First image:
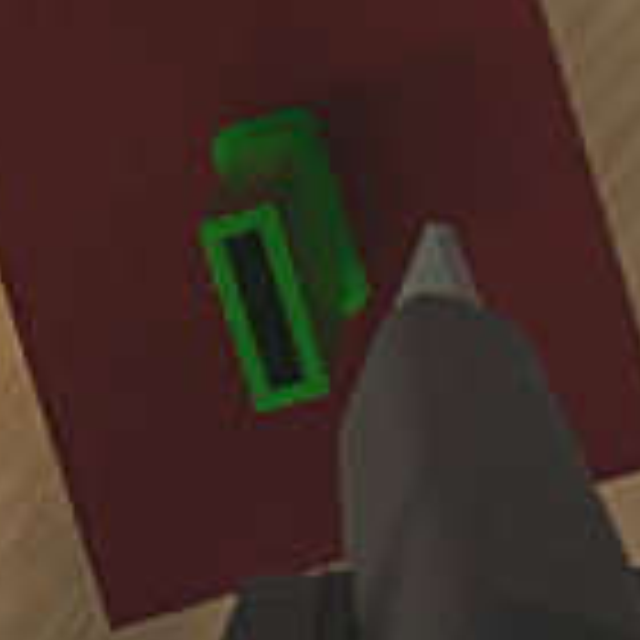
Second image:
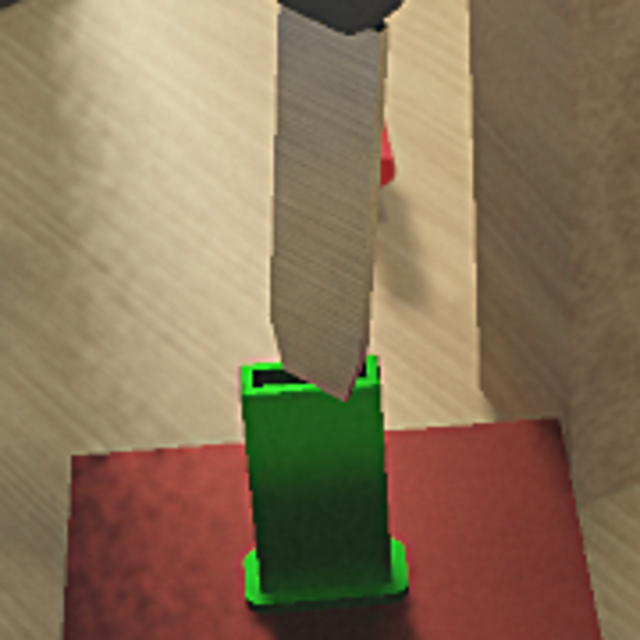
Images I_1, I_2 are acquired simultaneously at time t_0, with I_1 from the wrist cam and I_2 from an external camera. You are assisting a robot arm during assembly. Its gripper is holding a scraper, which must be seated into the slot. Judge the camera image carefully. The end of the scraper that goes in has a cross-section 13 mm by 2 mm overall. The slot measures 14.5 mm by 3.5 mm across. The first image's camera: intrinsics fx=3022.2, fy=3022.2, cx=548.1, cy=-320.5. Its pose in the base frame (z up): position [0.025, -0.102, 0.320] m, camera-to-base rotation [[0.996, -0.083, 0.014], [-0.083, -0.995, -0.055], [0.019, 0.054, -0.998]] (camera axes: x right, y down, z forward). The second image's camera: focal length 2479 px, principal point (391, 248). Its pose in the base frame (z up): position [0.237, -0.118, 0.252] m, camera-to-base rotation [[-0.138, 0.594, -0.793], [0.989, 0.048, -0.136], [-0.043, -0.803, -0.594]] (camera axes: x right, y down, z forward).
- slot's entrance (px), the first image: (264, 309)
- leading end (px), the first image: (409, 284)
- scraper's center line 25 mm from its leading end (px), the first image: (420, 329)
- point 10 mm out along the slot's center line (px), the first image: (255, 340)
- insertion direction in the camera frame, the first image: [-0.02, -0.05, 1.00]
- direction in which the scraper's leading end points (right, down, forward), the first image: [-0.08, 0.06, 1.00]
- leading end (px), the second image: (316, 383)
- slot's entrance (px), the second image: (309, 374)
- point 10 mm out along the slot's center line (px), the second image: (304, 312)
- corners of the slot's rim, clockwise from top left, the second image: (252, 370), (365, 361), (367, 378), (253, 387)
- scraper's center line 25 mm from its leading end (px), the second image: (323, 225)
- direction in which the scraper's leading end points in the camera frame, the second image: [-0.05, 0.75, 0.66]
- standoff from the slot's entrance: 10.0 mm
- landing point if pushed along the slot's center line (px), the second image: (321, 446)
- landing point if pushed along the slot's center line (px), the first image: (412, 256)
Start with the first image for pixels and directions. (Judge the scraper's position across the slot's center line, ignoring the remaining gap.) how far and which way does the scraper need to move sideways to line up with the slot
13.2 mm left
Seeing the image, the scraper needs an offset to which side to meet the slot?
The left
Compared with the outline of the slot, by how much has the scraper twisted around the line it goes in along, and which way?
Clockwise, 39°.
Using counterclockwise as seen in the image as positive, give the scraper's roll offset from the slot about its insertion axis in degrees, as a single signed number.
-39
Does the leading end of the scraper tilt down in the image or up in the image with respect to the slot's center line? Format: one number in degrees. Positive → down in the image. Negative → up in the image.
+6
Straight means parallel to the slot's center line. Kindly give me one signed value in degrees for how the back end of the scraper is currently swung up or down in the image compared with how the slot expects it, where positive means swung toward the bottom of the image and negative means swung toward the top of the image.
-6°
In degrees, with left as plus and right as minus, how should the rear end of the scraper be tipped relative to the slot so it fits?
+3°
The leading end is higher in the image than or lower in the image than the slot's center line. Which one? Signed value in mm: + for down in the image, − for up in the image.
-4.8
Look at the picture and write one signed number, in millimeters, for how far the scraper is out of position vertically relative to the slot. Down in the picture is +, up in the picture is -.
-4.8 mm
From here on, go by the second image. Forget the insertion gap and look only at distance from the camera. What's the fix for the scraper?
Move it away from the camera.
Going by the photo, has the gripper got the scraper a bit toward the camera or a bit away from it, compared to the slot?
A bit toward the camera, 14.0 mm.
